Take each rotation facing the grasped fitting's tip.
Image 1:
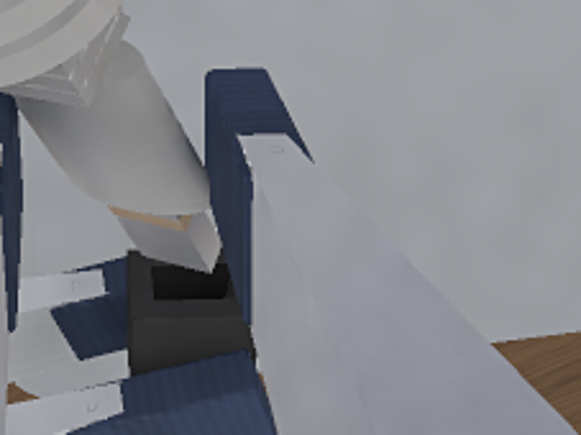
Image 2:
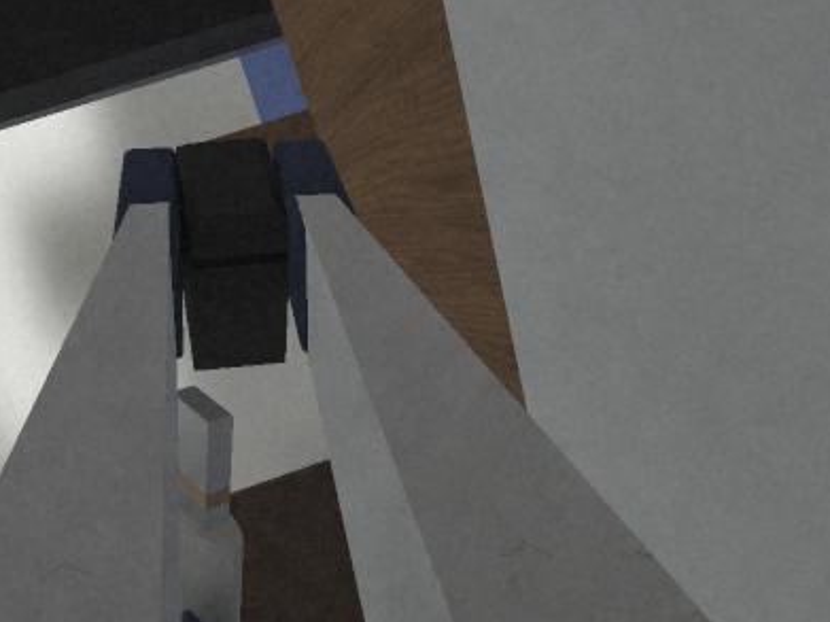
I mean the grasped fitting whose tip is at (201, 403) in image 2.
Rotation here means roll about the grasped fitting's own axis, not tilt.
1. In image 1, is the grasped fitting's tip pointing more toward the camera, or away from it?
away

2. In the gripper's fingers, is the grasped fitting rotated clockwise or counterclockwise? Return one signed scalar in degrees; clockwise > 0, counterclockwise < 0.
-27.4

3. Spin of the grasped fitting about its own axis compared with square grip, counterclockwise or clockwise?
counterclockwise
